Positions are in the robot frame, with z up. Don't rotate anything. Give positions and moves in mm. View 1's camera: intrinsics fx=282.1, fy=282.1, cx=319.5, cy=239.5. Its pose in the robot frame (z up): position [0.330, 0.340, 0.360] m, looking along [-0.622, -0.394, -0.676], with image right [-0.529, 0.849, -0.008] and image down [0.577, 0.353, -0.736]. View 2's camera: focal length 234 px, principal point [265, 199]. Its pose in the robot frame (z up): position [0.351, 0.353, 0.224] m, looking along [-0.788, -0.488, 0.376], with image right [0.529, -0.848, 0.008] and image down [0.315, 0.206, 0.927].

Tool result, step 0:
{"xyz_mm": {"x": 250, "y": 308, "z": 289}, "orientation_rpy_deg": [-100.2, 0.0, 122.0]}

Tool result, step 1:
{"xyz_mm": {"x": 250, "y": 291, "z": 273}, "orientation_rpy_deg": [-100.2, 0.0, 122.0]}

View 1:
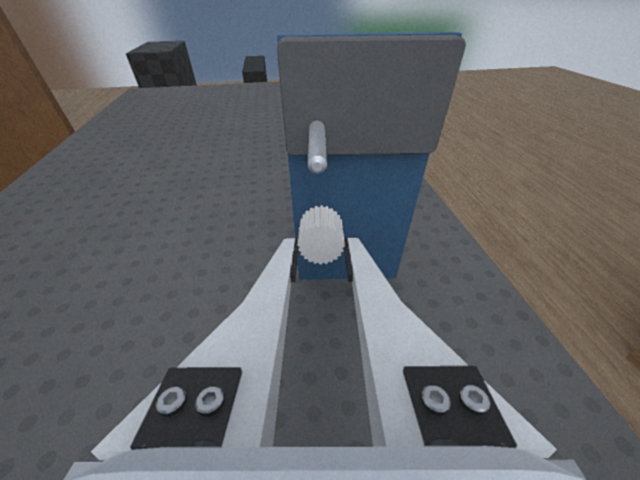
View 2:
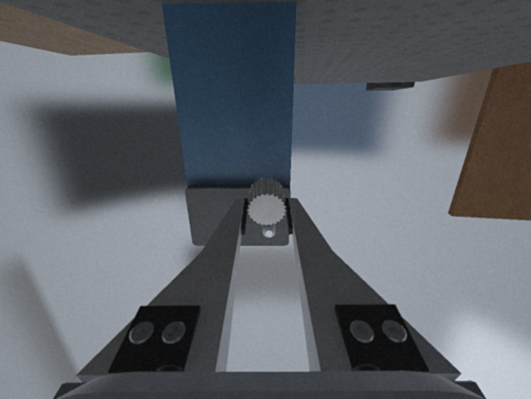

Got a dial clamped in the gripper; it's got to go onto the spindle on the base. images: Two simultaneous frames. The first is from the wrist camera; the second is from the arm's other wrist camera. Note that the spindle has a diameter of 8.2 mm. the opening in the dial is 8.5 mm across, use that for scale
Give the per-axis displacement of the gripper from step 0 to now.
{"x": 0, "y": -17, "z": -16}
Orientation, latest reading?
[-100.2, 0.0, 122.0]
